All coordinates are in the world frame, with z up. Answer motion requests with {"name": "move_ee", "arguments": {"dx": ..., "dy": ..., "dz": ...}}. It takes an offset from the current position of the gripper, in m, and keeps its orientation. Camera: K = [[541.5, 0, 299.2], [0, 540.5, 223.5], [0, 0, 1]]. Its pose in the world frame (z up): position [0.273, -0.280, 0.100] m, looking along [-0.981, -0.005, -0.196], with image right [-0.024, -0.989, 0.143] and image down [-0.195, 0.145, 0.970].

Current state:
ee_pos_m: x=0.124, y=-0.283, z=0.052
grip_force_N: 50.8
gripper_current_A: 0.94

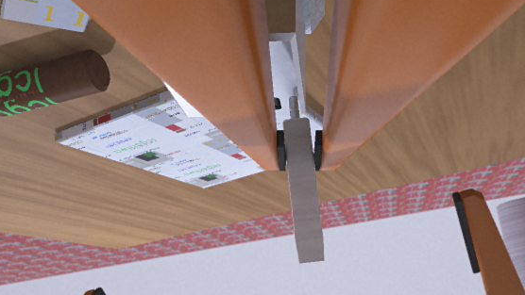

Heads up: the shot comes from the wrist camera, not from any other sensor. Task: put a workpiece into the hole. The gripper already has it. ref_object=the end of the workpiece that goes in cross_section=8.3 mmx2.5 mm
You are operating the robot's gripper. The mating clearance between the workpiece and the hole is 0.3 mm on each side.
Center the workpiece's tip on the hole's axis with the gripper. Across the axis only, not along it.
{"name": "move_ee", "arguments": {"dx": -0.005, "dy": 0.005, "dz": -0.001}}
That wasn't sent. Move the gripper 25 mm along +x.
{"name": "move_ee", "arguments": {"dx": 0.025, "dy": 0.000, "dz": 0.000}}
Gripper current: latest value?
0.94 A
